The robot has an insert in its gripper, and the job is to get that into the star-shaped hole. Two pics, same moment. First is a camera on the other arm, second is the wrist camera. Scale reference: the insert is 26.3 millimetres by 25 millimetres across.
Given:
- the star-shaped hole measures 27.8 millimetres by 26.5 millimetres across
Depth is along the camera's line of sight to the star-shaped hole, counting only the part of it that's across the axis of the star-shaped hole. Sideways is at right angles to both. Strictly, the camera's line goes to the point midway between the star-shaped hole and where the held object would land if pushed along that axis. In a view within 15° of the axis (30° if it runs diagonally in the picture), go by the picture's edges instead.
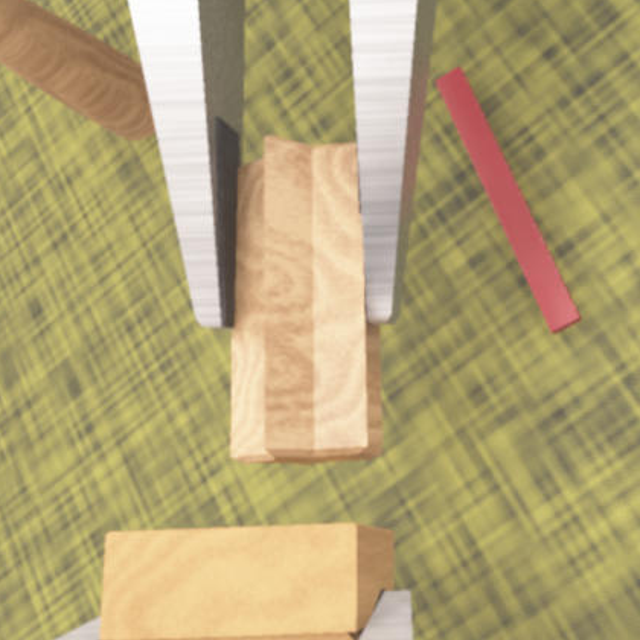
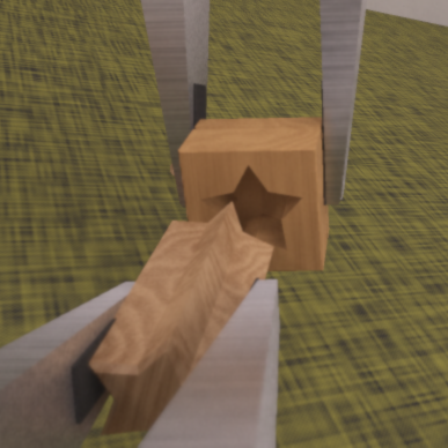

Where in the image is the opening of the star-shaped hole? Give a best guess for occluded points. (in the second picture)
(252, 213)
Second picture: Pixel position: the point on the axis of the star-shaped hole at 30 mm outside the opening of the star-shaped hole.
(229, 277)
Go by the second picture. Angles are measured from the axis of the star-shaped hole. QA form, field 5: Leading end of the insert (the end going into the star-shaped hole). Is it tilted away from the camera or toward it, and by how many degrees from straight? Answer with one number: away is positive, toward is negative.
2°
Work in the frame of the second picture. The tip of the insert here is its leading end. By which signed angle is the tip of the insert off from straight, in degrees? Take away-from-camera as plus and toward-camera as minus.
+2°
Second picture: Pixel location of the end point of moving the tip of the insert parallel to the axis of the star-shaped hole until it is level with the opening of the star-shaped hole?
(230, 222)
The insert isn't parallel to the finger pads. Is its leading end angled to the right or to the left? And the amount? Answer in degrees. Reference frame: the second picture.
1° left
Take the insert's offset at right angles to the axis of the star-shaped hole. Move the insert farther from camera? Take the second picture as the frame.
No
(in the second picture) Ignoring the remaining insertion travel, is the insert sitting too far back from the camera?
Yes.
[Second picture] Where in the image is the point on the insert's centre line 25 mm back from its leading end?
(196, 303)
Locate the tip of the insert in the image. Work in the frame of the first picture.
(310, 460)
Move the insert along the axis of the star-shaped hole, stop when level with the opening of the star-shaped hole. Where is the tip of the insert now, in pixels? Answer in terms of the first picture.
(309, 529)
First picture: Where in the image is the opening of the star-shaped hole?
(268, 530)
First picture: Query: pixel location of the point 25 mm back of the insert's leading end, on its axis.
(309, 319)
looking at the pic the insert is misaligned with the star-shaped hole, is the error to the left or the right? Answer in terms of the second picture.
to the left
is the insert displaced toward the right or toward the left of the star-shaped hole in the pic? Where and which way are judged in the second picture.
toward the left
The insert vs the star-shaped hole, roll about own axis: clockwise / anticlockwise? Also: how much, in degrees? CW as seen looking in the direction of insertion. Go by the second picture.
18° clockwise
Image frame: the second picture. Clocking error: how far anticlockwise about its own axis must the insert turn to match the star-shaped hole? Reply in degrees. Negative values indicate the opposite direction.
+18
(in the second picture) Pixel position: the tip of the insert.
(220, 245)
